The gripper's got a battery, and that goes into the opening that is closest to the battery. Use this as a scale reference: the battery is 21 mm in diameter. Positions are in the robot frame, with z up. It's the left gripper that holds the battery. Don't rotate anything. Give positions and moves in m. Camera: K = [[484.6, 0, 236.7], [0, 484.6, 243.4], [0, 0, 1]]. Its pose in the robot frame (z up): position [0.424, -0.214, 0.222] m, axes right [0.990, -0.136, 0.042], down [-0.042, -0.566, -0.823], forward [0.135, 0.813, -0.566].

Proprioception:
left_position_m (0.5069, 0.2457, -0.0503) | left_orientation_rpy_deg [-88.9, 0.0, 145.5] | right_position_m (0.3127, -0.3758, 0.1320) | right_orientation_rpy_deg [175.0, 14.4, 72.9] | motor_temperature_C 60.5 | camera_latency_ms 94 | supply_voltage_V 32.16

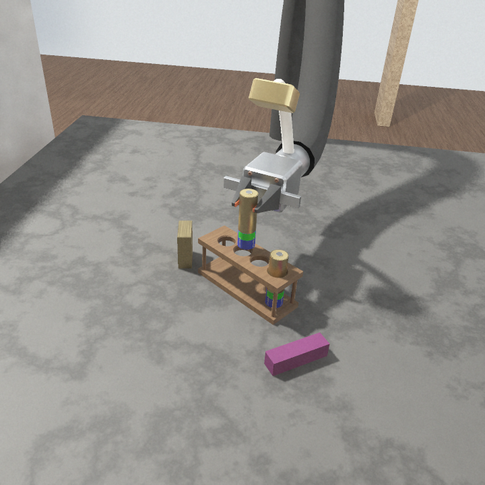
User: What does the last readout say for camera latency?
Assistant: 94 ms

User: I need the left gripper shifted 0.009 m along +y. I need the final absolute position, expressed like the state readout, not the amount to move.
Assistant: (0.5069, 0.2547, -0.0503)
